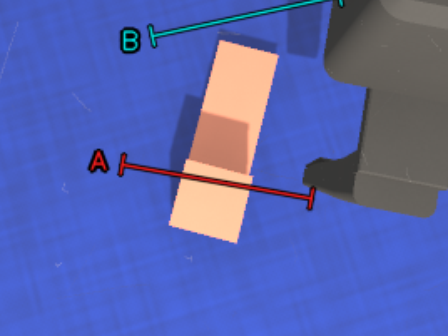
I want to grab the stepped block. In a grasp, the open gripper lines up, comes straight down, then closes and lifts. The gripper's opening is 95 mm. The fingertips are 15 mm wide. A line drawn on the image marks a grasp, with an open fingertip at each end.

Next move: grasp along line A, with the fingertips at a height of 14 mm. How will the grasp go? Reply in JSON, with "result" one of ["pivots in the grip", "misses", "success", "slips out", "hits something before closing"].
{"result": "success"}
